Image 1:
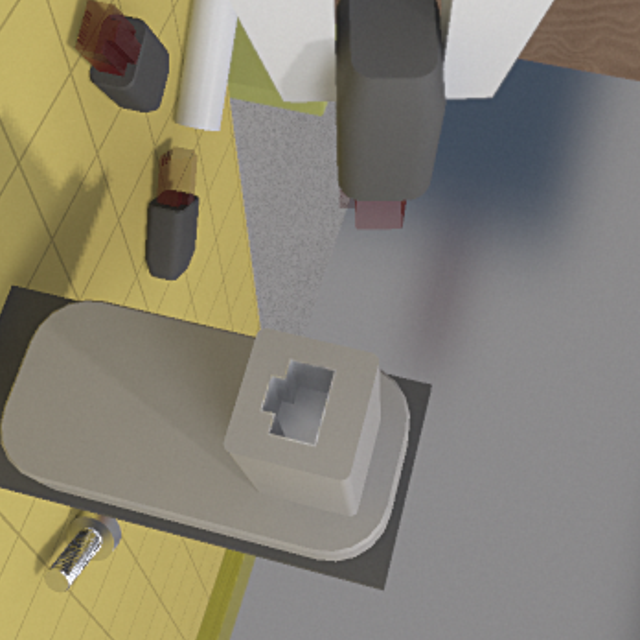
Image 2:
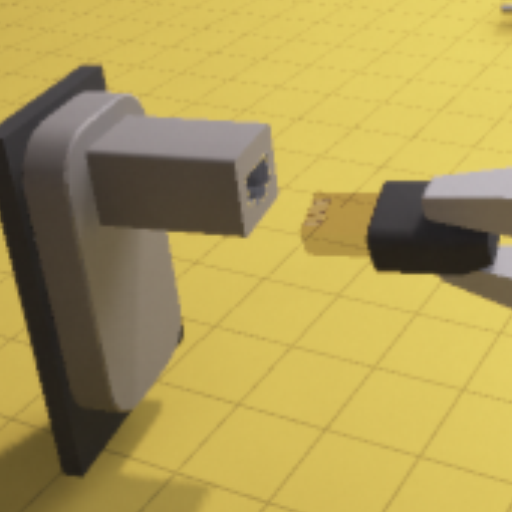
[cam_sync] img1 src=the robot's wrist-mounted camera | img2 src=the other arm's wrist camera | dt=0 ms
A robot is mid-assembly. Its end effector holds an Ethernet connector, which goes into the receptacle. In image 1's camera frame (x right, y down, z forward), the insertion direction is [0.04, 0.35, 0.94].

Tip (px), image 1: [377, 193]
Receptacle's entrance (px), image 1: [302, 401]
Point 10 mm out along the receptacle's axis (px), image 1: [296, 384]
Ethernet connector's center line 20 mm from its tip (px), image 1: [384, 118]
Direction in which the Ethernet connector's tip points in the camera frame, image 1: [-0.01, 0.34, 0.94]
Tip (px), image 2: [311, 223]
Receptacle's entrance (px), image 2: [257, 179]
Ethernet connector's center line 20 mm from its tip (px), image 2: [404, 226]
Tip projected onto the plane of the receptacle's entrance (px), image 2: [206, 214]
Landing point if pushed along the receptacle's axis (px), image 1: [378, 259]
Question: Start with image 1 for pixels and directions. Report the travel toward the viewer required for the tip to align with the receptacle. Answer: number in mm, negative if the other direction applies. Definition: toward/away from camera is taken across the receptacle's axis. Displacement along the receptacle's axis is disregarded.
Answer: +22.5
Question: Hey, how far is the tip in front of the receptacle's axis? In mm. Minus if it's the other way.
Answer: -22.5
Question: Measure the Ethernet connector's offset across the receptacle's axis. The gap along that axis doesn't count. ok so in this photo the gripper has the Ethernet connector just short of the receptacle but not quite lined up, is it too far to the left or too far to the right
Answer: too far to the right
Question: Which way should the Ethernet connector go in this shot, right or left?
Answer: It should go left.
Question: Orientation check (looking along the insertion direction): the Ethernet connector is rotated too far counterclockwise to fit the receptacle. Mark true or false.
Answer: True
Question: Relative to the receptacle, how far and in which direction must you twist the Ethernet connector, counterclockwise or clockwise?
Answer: Twist it 16° clockwise.
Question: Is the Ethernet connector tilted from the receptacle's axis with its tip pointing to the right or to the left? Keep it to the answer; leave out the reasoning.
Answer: Left
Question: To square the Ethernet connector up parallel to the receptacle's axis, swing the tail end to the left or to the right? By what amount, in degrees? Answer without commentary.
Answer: Left, 3°
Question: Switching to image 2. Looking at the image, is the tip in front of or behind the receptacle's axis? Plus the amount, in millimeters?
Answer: In front, 25.9 mm
